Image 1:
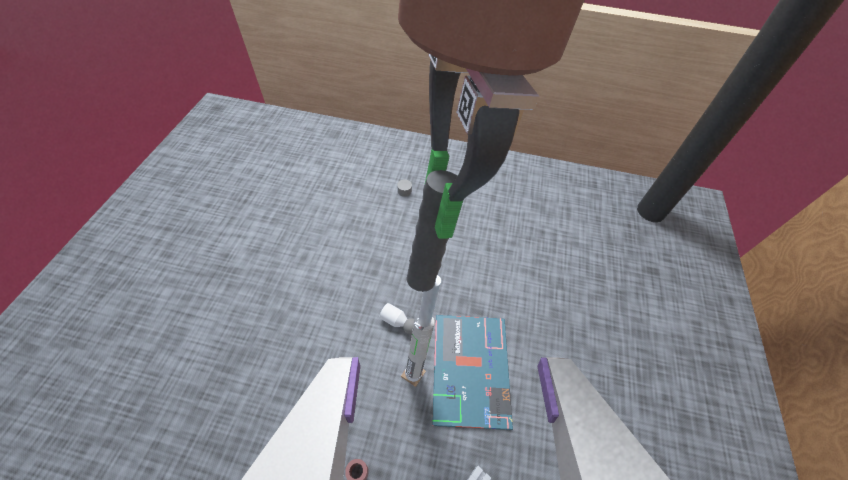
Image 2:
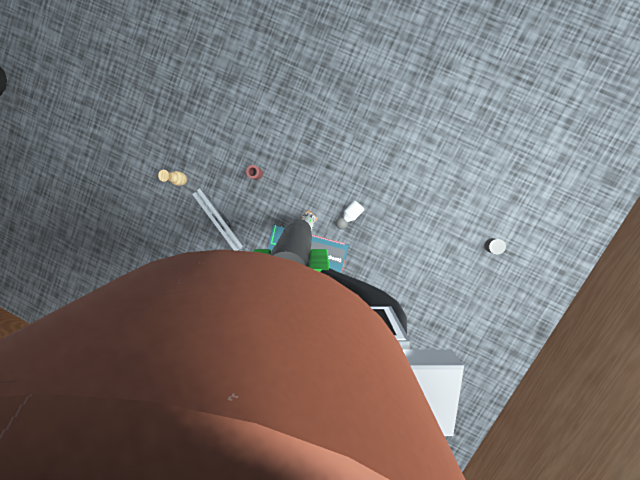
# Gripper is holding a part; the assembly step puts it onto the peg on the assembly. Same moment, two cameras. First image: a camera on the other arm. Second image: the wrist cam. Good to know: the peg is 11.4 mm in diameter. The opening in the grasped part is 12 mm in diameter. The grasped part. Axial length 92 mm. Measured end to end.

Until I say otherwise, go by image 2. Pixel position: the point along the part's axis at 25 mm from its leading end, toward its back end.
(296, 238)
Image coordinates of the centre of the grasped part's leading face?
(298, 231)
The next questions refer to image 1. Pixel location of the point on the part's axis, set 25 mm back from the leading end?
(426, 258)
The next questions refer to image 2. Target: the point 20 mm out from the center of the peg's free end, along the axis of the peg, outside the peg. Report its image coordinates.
(295, 247)
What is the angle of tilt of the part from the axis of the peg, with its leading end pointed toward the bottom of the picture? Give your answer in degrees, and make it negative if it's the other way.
-3
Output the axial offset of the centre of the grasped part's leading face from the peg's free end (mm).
0.8
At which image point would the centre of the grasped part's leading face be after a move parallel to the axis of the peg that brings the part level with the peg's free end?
(298, 231)
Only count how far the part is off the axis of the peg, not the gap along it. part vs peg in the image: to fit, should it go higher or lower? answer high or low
low
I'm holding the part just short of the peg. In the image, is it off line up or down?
up
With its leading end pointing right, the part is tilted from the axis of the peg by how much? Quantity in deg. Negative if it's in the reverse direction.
-1
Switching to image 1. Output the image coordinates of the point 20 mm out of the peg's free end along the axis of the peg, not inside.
(436, 263)
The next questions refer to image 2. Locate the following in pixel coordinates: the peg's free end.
(298, 242)
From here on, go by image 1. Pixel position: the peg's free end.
(433, 280)
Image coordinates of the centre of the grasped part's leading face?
(421, 279)
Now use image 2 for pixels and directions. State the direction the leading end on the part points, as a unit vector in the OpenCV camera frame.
[0.00, -0.24, 0.97]
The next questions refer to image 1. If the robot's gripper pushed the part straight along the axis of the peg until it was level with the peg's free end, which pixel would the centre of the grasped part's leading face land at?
(420, 280)
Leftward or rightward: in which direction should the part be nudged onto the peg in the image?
Rightward
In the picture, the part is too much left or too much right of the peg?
Too much left
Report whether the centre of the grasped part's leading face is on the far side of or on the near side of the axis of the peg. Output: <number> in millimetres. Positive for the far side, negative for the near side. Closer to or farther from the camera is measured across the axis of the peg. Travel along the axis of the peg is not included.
-2.4
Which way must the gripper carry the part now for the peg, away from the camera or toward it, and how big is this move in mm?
Away from the camera, 2.4 mm.
